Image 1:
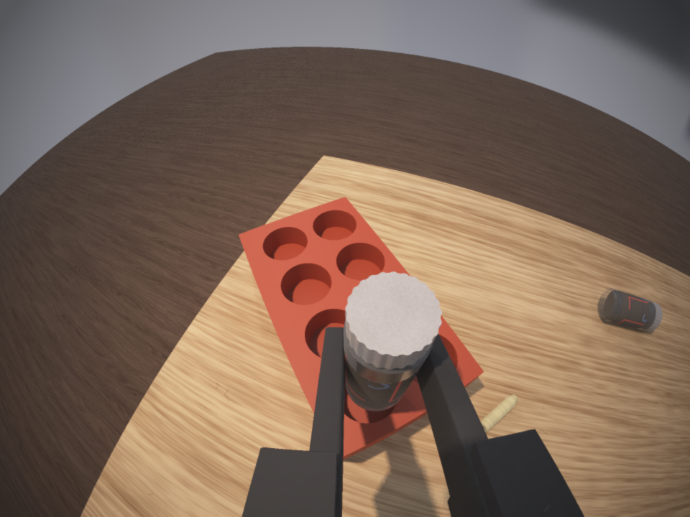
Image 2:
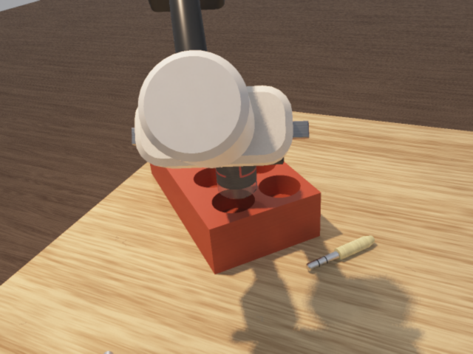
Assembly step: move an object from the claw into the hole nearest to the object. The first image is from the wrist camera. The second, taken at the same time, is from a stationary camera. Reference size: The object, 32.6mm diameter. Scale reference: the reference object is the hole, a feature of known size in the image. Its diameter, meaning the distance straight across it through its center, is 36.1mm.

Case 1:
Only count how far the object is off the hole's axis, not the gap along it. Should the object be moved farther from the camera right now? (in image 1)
No

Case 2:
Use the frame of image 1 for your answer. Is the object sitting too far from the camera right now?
Yes

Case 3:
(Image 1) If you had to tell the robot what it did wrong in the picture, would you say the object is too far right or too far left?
I'd say it's too far right.

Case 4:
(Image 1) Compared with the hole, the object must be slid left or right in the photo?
Left

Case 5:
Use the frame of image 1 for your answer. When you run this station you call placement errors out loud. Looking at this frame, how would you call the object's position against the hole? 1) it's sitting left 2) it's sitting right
2
